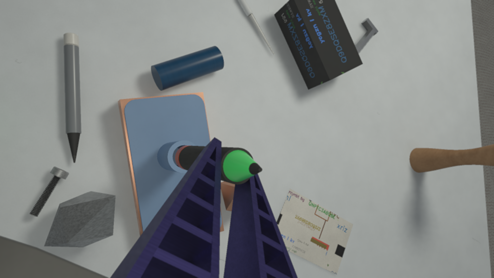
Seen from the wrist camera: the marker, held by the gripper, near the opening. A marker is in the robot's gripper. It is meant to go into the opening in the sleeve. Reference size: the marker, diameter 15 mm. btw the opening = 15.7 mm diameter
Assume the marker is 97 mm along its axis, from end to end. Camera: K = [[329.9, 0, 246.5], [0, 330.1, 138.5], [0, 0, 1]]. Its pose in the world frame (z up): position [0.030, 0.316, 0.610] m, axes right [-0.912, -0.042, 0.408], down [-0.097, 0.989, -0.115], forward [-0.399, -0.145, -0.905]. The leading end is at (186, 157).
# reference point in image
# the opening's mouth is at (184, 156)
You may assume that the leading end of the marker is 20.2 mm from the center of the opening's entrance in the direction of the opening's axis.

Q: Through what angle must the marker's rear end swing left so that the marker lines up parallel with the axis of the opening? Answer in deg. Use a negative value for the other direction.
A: +0.8
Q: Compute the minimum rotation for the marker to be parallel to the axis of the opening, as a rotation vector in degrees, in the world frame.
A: [2, 1, 0]
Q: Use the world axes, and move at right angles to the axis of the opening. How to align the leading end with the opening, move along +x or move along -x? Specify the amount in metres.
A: -x, 0.0033 m
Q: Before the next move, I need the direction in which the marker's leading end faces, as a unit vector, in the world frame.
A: [0.03, -0.11, -0.99]
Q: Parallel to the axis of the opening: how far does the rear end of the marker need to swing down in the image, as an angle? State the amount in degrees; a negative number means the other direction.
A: -2.0
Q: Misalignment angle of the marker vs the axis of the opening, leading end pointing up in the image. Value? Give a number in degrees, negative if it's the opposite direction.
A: +2.0
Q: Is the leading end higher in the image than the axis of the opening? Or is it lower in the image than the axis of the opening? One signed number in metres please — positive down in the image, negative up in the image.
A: +0.0004
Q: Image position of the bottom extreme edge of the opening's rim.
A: (184, 168)
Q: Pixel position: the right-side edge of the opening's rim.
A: (195, 156)
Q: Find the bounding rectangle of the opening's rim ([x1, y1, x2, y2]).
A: [172, 145, 195, 168]
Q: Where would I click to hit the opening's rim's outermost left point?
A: (172, 156)
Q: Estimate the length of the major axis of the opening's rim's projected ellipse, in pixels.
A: 23 px
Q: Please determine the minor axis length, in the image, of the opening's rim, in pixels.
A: 23 px
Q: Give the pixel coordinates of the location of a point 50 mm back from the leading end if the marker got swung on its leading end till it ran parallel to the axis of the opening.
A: (213, 158)
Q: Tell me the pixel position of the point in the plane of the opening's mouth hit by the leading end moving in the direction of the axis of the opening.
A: (179, 157)
